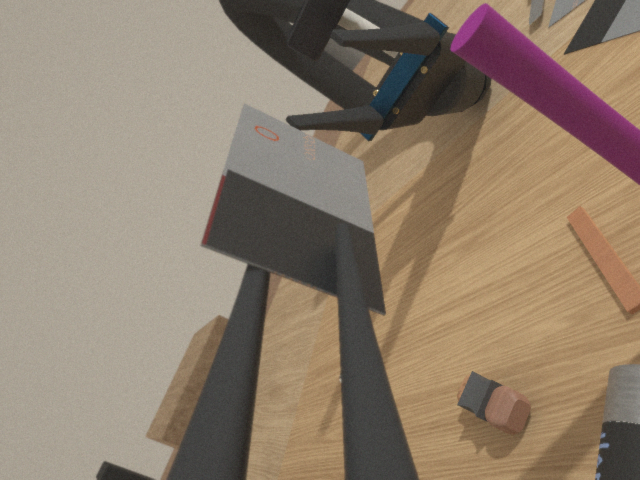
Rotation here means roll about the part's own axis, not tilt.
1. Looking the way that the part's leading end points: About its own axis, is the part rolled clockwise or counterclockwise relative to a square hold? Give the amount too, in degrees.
Clockwise, 28.3°
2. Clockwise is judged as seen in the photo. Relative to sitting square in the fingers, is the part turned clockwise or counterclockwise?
Clockwise
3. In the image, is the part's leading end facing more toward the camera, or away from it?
Away
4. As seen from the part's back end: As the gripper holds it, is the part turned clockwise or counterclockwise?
Clockwise
